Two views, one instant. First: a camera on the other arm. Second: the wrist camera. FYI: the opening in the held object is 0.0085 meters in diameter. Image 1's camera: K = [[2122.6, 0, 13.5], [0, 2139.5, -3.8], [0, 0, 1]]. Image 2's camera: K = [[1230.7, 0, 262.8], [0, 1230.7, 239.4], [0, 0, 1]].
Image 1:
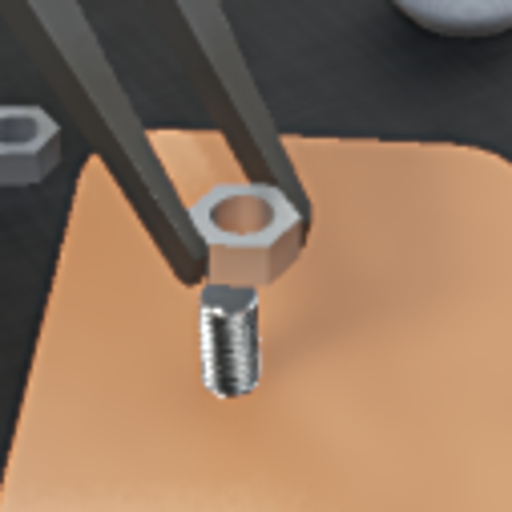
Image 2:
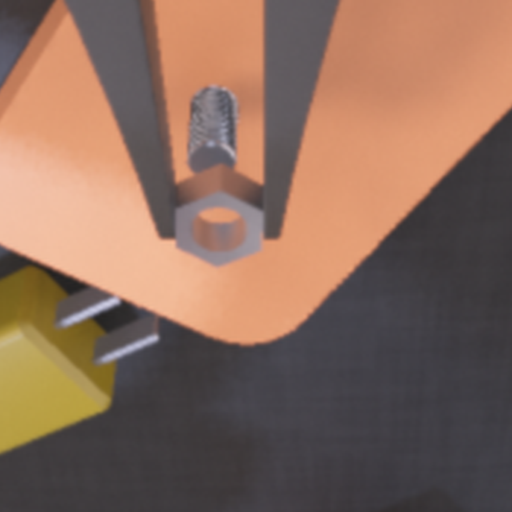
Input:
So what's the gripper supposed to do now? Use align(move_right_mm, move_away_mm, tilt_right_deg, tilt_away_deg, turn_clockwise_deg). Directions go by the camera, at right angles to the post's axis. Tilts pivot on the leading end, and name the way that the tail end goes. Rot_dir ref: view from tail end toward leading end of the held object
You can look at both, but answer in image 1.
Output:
align(-2.1, 0.9, 1, -2, 0)
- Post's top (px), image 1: [228, 294]
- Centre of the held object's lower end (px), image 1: [244, 256]
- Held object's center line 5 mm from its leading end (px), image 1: [242, 225]
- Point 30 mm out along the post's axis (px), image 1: [224, 110]
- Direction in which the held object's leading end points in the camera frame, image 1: [0.08, 0.85, 0.51]
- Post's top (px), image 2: [211, 162]
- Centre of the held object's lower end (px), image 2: [220, 201]
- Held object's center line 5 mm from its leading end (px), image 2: [219, 222]
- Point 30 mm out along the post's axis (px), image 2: [204, 300]
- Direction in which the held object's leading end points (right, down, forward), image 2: [0.00, -0.65, 0.76]
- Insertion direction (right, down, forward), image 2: [0.00, -0.68, 0.74]
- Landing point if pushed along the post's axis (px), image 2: [221, 171]
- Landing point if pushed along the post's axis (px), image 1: [244, 298]
